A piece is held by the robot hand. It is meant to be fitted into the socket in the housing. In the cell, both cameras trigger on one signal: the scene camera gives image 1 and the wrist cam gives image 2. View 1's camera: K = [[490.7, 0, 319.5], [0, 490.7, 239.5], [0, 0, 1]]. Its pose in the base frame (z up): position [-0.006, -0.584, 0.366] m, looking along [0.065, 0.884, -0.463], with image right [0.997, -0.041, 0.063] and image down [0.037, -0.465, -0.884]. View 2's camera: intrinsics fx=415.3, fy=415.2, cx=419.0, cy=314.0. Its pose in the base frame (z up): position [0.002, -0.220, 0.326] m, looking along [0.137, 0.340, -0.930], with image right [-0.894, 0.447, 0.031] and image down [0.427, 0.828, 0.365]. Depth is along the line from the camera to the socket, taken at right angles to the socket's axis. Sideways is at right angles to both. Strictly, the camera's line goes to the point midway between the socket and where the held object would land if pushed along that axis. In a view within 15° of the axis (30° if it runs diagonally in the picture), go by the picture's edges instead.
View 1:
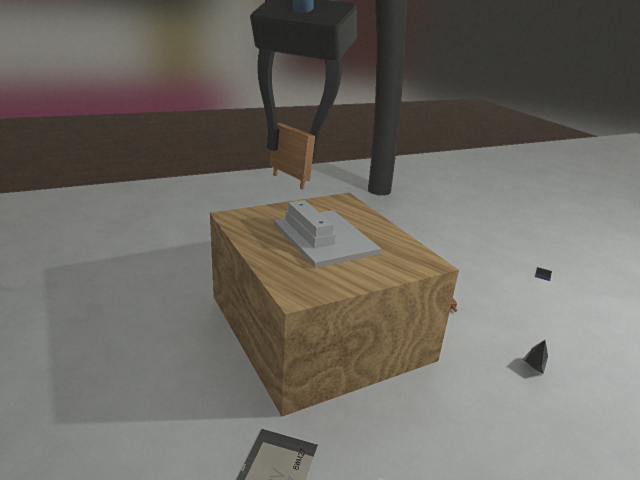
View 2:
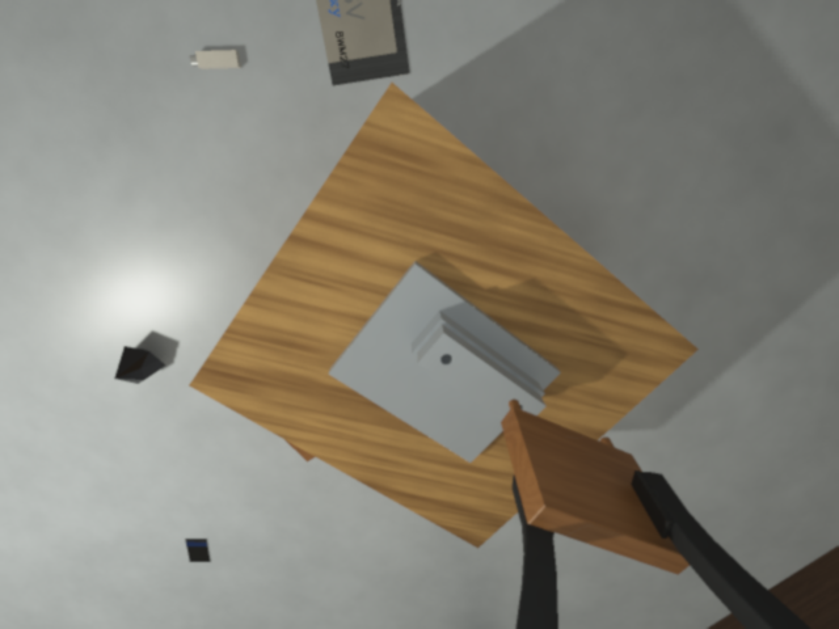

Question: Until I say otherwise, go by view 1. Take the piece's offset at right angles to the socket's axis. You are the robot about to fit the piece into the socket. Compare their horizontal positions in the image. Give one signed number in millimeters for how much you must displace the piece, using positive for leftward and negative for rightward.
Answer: -25.0 mm
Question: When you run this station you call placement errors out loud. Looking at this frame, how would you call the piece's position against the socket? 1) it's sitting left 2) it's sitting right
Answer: 1
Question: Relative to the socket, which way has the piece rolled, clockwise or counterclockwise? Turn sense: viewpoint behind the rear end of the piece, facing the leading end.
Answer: counterclockwise
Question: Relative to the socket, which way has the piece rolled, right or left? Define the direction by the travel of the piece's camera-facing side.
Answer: right
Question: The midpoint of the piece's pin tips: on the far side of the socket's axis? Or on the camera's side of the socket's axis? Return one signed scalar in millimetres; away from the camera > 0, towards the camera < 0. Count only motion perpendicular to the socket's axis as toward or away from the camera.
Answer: 13.3
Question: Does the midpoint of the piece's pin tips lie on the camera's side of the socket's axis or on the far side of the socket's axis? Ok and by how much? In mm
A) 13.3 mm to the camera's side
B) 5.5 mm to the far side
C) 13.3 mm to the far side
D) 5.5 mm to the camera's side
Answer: C
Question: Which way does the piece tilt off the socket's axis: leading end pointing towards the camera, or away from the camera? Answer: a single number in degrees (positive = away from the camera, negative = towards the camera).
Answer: -4
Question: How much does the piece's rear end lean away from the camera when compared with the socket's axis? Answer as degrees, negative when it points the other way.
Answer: 4
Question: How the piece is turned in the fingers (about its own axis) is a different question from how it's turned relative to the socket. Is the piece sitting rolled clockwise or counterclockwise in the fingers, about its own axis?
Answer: clockwise
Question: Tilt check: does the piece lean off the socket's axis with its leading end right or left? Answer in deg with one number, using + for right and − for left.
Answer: -3
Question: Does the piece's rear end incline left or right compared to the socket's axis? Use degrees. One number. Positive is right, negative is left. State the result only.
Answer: 3
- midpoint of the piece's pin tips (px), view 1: x=288, y=182
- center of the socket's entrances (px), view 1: x=310, y=213
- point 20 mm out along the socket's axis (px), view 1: x=311, y=195
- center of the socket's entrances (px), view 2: x=483, y=385
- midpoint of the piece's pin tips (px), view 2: x=560, y=421
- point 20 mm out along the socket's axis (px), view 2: x=491, y=408
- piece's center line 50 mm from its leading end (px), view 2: x=607, y=525
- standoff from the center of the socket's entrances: 28.8 mm
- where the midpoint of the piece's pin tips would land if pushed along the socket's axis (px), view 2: x=540, y=386
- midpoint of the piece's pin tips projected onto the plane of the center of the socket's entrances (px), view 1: x=287, y=206
